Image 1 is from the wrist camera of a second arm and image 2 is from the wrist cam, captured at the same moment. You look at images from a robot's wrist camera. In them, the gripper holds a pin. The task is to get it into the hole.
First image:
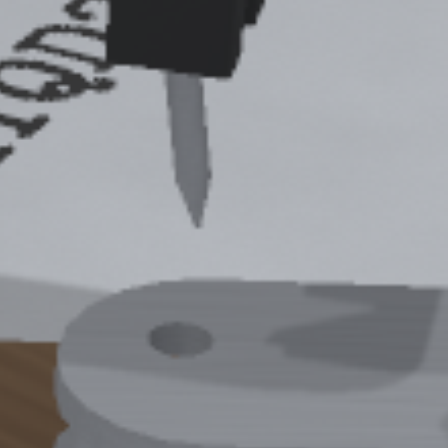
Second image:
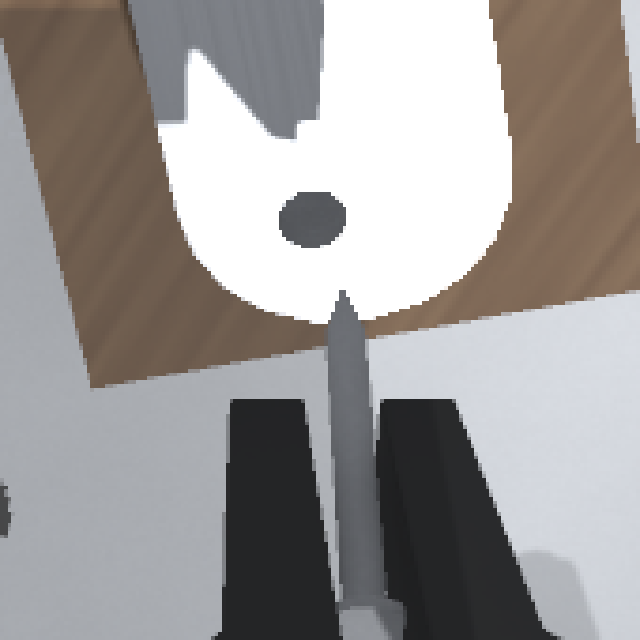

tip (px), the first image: (198, 227)
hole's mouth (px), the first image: (180, 339)
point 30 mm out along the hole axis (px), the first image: (207, 37)
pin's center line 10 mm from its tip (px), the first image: (187, 122)
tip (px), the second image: (342, 291)
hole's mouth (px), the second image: (312, 219)
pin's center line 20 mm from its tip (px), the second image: (355, 484)
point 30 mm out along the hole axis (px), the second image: (353, 439)
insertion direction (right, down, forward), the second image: [0.00, -0.42, 0.91]
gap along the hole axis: 12 mm
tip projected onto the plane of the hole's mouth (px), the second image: (326, 210)
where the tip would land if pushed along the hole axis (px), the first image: (187, 347)
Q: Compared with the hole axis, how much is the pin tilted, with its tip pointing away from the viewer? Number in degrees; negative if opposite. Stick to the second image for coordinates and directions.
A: -10
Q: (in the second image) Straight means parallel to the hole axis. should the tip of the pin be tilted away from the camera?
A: yes
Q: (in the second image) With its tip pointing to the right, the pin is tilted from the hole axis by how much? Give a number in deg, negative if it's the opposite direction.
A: 5
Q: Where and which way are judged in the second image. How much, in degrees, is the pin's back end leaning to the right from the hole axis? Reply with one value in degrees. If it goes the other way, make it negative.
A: -5
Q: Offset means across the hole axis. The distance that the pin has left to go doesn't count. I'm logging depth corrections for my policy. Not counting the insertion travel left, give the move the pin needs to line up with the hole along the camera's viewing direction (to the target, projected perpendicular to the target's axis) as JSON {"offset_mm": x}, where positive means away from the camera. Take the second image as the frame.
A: {"offset_mm": 1}
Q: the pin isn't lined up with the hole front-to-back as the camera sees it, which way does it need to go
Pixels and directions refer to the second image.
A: back, away from the camera
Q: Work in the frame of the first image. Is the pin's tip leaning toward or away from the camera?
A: It's leaning toward the camera.
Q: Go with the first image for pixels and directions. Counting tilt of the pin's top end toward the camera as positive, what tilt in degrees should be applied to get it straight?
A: 5°
